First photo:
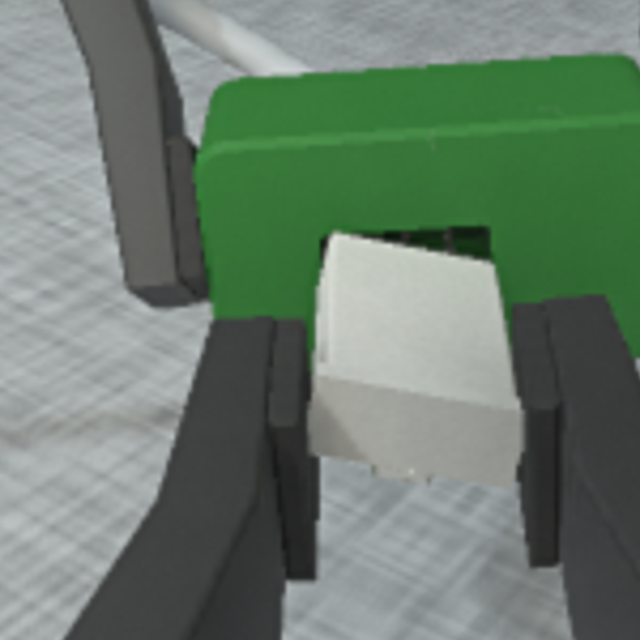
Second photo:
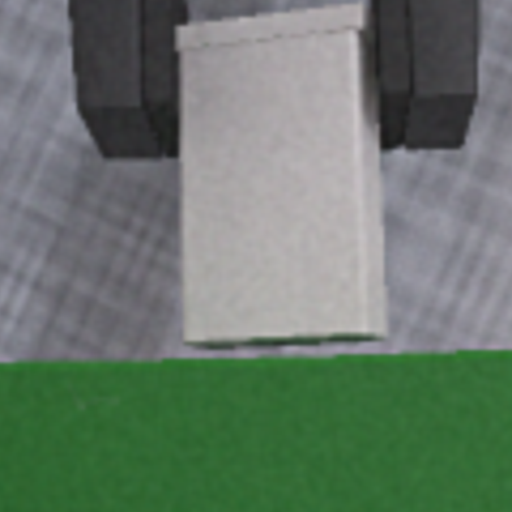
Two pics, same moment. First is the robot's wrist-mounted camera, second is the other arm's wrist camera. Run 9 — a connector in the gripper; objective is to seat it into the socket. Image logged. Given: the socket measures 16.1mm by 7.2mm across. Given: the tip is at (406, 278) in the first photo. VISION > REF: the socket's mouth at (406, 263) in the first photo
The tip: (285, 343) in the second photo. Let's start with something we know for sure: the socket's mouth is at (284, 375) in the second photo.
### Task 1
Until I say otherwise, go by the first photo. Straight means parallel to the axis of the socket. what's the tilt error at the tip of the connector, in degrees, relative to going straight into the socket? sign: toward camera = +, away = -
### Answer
-3°
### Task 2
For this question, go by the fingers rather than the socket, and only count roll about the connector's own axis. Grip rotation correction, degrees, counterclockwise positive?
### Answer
+16°
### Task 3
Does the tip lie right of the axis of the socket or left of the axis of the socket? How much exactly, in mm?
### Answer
left, 0.1 mm
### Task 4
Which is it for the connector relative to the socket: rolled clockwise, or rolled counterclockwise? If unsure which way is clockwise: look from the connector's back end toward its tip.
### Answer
clockwise
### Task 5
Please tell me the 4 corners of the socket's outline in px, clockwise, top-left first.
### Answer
(318, 235), (490, 224), (492, 290), (324, 301)
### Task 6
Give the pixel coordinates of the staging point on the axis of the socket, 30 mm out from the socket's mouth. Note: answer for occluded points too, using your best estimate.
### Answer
(418, 451)
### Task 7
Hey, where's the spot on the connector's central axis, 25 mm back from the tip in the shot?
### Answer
(414, 422)
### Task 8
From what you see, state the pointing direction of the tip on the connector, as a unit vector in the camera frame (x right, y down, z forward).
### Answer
[0.05, -0.32, 0.95]
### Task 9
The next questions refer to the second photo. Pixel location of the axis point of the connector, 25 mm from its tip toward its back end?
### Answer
(276, 45)
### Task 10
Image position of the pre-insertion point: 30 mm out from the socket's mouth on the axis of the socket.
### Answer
(275, 22)
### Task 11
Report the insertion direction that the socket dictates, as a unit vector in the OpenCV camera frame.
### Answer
[0.00, 0.96, -0.26]
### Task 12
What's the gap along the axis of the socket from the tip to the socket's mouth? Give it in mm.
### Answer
2.6 mm
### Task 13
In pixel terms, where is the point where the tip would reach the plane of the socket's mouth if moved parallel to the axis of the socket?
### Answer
(285, 375)
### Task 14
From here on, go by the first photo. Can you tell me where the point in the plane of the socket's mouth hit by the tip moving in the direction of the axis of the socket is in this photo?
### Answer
(405, 265)
